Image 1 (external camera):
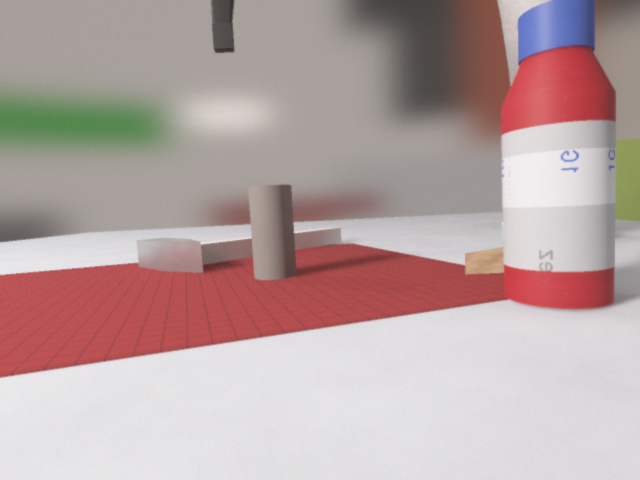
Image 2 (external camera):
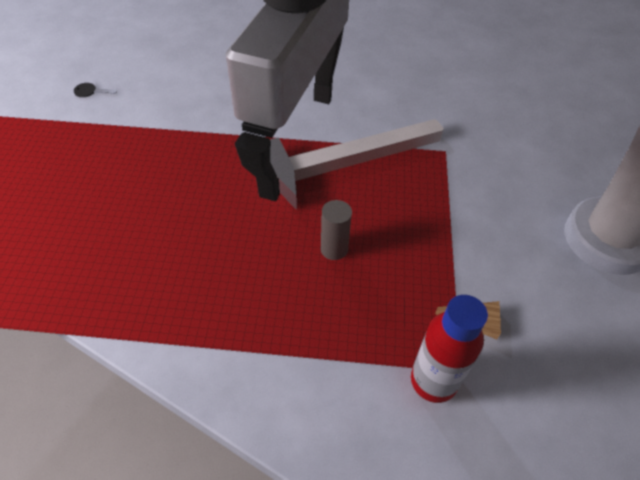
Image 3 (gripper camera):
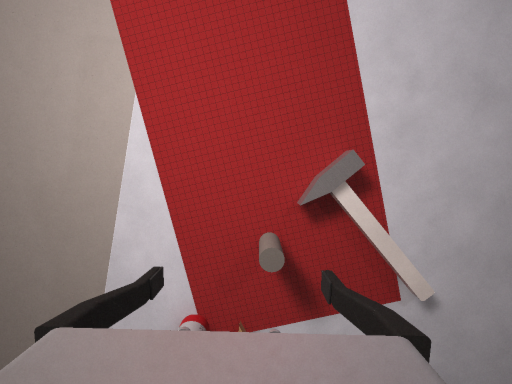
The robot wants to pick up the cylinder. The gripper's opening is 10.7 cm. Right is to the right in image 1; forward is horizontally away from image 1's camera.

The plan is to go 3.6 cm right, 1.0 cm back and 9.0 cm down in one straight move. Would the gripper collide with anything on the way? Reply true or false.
false
